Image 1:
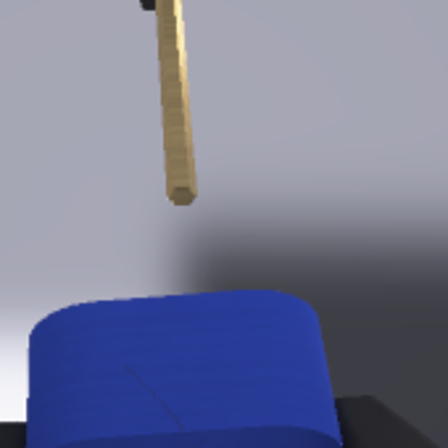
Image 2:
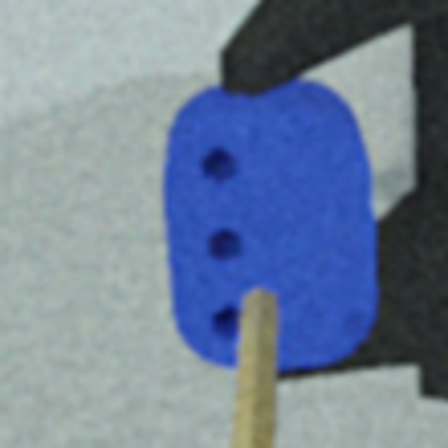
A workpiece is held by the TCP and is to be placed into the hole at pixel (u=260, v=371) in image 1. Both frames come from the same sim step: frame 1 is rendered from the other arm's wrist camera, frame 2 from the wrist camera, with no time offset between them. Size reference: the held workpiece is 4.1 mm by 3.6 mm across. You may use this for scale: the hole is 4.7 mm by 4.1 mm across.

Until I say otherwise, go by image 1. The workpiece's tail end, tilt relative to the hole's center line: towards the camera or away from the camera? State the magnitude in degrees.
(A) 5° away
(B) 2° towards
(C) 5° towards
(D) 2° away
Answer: D
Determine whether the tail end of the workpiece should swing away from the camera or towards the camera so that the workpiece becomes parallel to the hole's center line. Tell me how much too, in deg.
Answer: 2° towards
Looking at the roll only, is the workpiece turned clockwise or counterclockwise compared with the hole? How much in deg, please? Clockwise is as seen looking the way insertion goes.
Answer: Can't tell exactly from this view: probably between 23° clockwise and 5° counterclockwise. I'd look again from closer, or from another side.
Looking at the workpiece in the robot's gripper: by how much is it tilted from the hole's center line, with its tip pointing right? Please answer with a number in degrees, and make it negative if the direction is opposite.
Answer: -1
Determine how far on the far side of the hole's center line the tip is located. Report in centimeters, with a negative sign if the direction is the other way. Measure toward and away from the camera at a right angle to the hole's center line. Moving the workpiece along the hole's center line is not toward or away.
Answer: -0.44
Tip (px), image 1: (182, 197)
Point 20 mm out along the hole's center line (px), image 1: (242, 241)
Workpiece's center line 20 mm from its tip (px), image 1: (175, 97)
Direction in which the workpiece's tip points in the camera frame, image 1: [0.02, 0.77, -0.64]
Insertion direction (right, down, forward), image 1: [0.04, 0.79, -0.61]
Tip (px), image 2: (260, 303)
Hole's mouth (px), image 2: (219, 166)
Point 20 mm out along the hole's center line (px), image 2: (219, 222)
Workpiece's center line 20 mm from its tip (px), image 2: (256, 383)
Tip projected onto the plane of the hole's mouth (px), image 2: (256, 224)
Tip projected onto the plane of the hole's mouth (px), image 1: (198, 360)
